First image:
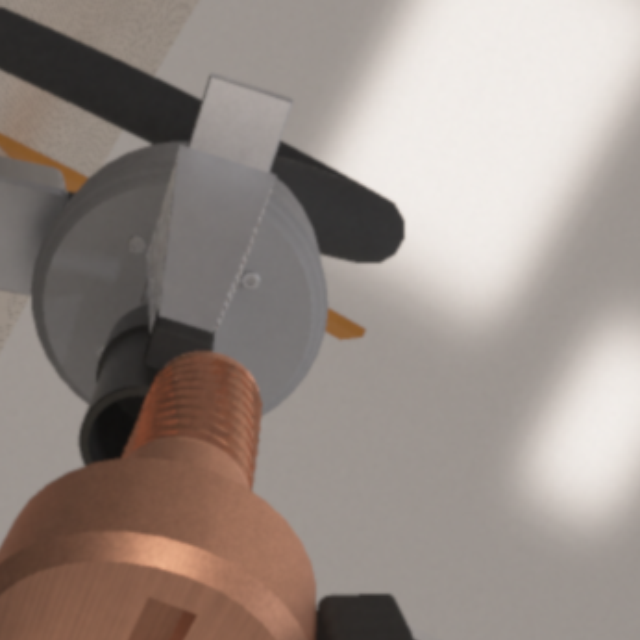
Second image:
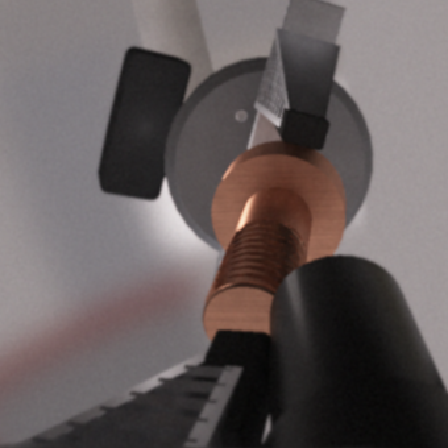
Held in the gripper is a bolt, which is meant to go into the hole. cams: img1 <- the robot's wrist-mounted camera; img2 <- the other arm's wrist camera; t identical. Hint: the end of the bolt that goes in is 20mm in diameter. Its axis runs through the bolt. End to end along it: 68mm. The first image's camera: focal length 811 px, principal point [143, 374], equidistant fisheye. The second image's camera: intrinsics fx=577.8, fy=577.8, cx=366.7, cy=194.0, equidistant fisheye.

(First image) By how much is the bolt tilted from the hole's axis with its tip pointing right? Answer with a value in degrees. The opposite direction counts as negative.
5
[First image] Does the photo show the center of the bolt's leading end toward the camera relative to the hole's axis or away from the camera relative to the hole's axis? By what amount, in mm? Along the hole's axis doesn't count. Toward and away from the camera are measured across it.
Toward, 15 mm
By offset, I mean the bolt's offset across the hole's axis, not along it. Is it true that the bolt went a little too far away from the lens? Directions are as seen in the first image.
No
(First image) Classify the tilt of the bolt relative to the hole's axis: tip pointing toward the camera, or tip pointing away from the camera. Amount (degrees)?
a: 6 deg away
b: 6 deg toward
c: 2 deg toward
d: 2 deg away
b
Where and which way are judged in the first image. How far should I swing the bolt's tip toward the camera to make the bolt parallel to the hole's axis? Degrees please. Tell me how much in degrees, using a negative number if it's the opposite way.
-6
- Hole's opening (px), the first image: [140, 445]
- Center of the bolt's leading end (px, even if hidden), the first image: [206, 400]
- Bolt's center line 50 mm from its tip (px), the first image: [159, 582]
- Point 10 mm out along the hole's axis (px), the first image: [136, 468]
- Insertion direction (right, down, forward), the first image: [0.08, -0.33, 0.94]
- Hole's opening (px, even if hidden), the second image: [338, 316]
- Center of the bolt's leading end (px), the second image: [248, 325]
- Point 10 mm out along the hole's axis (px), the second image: [332, 291]
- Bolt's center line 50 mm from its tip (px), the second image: [276, 222]
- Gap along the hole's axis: 11 mm
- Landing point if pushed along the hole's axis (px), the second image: [246, 356]
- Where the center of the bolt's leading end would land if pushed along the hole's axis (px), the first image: [206, 379]
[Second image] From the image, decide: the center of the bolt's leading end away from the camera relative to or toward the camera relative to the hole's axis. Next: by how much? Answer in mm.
Away, 8 mm
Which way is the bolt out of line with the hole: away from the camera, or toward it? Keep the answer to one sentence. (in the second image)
It is out of line away from the camera.
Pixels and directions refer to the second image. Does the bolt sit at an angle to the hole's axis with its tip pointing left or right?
Left
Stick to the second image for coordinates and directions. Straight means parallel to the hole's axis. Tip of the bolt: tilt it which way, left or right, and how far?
7° to the right
